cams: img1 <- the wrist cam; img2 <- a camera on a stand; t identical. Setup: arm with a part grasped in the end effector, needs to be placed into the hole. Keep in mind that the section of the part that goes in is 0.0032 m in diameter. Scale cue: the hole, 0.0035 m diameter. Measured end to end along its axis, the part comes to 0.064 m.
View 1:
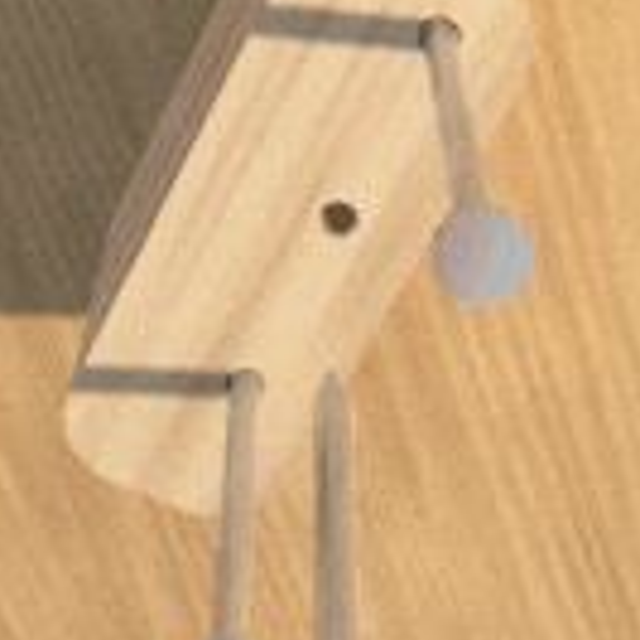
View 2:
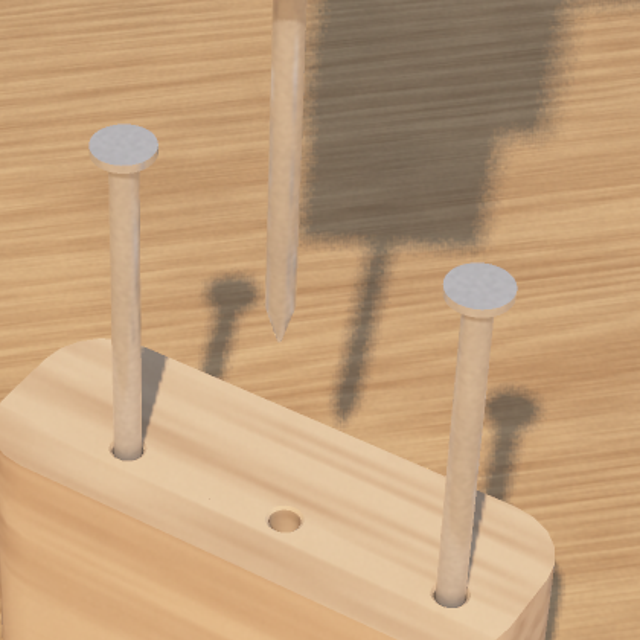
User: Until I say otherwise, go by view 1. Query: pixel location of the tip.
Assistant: (331, 371)
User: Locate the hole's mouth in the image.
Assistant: (337, 220)
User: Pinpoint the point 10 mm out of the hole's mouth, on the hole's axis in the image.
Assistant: (339, 271)
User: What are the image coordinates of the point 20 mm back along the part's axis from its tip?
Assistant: (335, 523)
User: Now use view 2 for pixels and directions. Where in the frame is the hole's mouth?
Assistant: (284, 518)
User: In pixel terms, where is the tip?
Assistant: (279, 340)
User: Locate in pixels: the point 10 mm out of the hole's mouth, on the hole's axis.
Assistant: (287, 451)
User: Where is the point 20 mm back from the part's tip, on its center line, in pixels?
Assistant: (284, 186)
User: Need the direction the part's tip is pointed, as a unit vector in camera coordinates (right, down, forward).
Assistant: [0.01, 0.74, 0.67]
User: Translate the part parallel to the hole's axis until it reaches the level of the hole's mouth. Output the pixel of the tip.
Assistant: (273, 512)
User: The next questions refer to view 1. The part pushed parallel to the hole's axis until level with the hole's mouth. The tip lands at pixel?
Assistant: (329, 232)
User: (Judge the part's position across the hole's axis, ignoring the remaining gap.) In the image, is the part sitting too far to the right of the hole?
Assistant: No
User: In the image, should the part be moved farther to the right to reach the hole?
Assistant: Yes
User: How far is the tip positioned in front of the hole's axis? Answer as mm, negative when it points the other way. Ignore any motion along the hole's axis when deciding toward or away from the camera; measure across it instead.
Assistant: -1
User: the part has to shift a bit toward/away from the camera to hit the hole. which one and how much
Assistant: toward, 1 mm
